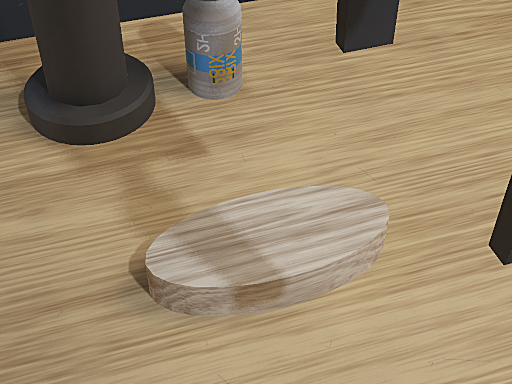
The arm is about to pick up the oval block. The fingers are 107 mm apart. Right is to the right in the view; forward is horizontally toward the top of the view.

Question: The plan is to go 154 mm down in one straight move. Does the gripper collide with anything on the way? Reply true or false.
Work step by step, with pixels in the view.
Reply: Path of the gripper's tip: (433, 128) to (381, 373)
Height above the table: 158 mm to 4 mm
After 135 mm, a finger hits the oval block at (354, 251).
Answer: true
